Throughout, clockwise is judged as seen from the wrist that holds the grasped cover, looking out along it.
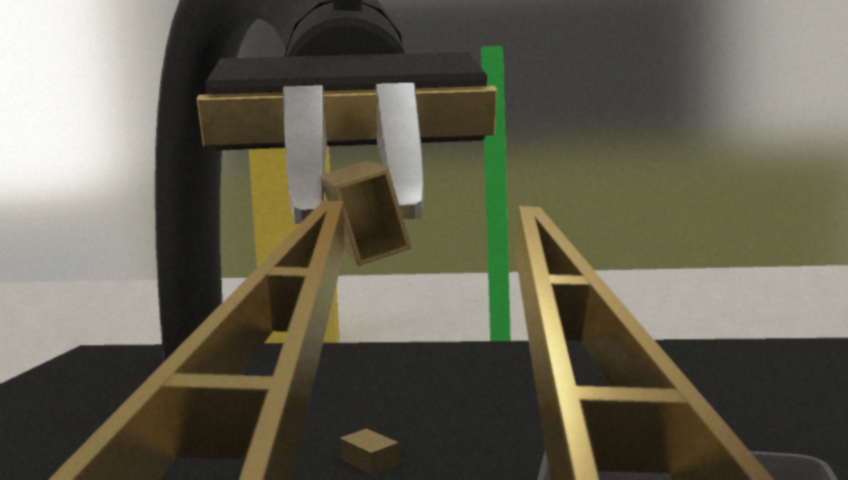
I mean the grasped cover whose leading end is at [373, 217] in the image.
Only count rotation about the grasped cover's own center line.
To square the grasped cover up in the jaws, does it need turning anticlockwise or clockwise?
Anticlockwise
